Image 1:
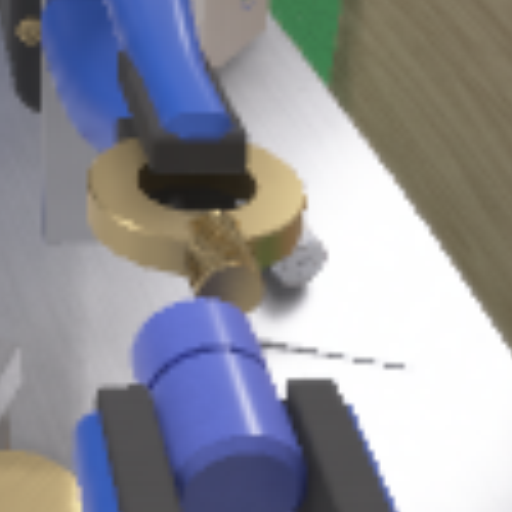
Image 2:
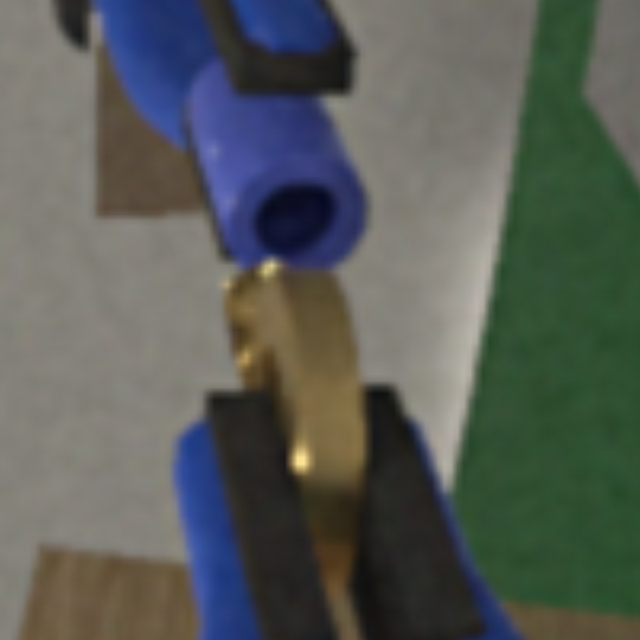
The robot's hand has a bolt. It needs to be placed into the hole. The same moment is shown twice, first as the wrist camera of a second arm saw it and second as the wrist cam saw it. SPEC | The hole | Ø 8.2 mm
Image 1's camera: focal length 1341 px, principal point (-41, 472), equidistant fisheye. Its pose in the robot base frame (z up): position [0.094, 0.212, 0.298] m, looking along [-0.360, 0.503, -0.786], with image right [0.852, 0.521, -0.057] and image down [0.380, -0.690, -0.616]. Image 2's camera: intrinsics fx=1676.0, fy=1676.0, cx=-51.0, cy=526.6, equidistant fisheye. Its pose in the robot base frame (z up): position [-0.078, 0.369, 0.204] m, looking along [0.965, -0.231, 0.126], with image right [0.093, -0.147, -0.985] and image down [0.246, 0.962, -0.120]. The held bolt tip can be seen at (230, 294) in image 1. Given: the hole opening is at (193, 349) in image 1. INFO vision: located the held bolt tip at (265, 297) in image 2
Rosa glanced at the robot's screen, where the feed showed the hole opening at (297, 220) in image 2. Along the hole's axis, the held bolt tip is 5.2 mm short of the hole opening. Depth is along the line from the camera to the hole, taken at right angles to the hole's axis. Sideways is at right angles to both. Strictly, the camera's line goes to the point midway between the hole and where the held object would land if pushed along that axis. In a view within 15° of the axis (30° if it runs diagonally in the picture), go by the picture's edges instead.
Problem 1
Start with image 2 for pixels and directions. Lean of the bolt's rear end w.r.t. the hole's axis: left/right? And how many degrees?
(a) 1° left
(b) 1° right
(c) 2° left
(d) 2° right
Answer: c
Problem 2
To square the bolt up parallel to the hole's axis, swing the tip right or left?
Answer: left
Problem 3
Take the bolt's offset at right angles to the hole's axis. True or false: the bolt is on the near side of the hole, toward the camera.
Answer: False
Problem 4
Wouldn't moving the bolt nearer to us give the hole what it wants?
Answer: Yes
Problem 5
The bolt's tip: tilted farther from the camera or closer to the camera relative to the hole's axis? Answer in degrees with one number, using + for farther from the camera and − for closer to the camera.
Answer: 1
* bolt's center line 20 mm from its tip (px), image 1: (195, 198)
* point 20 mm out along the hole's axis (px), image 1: (161, 252)
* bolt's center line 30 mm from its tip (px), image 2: (318, 518)
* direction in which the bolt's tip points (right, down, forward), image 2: [0.01, -0.66, 0.75]
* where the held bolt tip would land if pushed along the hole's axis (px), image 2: (255, 266)
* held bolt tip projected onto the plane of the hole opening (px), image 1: (240, 320)
